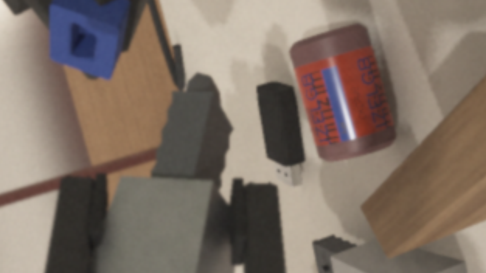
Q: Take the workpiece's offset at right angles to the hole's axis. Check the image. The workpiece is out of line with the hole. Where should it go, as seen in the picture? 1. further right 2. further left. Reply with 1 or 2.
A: 2
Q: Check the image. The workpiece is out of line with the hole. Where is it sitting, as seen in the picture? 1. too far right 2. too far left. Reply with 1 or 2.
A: 1
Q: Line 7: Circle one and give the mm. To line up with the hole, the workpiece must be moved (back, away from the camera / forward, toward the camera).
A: Back, away from the camera, 9 mm
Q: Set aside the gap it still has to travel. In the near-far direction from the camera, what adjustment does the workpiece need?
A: Move it farther from the camera.
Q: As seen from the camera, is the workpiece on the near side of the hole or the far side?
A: near
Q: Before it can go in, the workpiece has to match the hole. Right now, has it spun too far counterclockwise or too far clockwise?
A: counterclockwise
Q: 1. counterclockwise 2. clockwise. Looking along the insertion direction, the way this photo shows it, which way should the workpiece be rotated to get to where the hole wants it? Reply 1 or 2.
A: 2
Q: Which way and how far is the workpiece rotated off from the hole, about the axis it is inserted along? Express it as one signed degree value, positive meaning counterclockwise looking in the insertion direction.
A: +30°
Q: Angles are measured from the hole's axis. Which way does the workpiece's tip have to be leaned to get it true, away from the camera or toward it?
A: Toward
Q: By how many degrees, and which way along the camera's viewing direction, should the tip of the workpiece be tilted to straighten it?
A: 2° toward the camera
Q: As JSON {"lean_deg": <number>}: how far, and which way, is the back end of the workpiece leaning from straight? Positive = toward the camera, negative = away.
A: {"lean_deg": 2}
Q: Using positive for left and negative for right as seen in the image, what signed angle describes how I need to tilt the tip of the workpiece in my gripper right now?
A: -4°
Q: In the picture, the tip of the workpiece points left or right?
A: left
